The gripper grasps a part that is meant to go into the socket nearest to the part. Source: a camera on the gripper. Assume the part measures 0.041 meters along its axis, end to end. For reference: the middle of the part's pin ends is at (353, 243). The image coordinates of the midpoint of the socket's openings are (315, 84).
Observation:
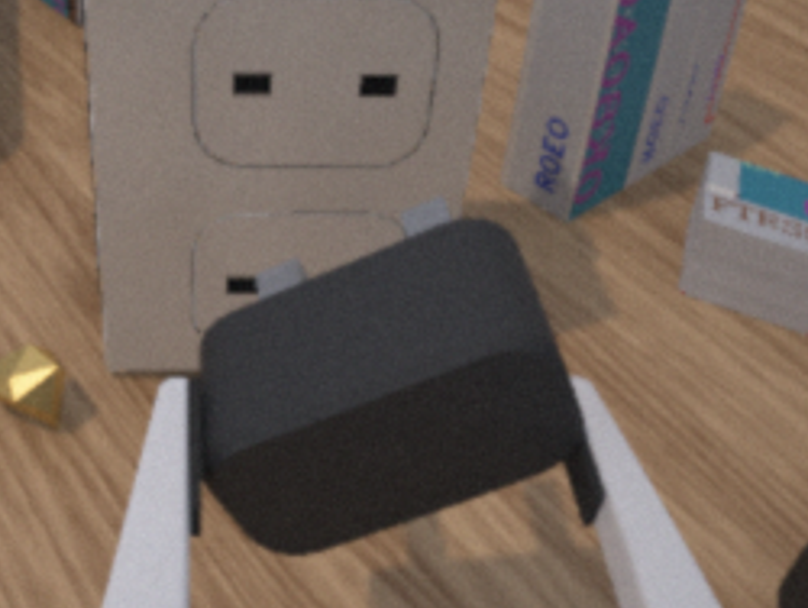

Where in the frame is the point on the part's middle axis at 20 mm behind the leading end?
(373, 338)
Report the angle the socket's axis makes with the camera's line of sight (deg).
28
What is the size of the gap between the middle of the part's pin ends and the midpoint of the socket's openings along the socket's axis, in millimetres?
43
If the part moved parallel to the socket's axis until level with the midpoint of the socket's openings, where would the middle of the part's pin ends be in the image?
(314, 97)
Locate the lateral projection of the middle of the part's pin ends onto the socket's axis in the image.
(355, 228)
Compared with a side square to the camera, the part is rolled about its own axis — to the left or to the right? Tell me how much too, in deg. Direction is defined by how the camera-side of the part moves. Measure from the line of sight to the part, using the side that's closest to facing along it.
14° left
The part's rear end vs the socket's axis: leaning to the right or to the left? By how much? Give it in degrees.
1° left
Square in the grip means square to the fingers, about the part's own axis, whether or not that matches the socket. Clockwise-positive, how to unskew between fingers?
+29°
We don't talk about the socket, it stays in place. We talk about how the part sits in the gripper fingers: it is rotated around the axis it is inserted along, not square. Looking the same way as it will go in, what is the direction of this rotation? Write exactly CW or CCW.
CCW
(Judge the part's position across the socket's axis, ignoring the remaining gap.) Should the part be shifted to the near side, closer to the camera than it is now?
Yes
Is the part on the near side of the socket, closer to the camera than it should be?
No
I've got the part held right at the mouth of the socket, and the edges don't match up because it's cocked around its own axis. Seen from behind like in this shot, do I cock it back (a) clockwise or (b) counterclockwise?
a
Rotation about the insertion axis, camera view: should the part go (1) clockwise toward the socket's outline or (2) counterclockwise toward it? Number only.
1
